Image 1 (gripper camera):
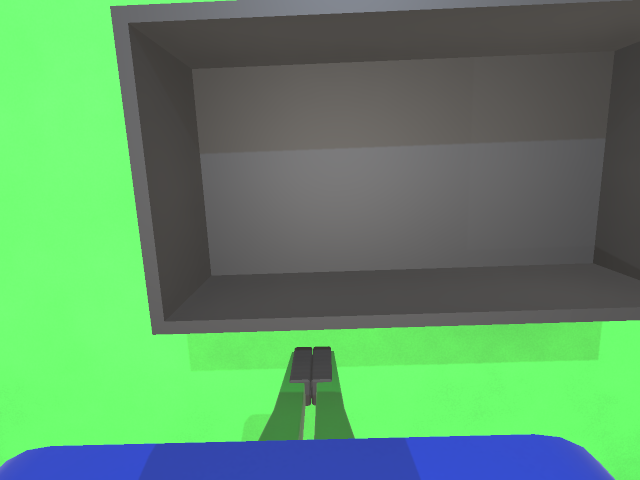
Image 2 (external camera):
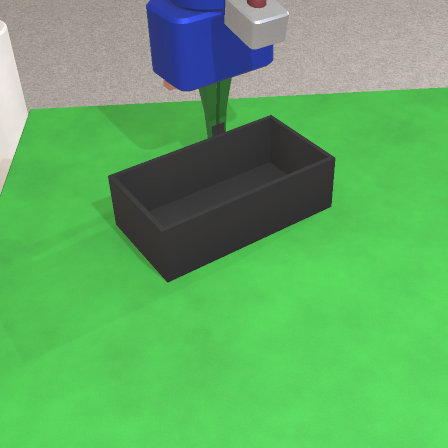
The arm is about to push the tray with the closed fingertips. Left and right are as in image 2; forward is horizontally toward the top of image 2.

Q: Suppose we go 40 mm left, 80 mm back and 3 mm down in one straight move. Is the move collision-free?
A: No.
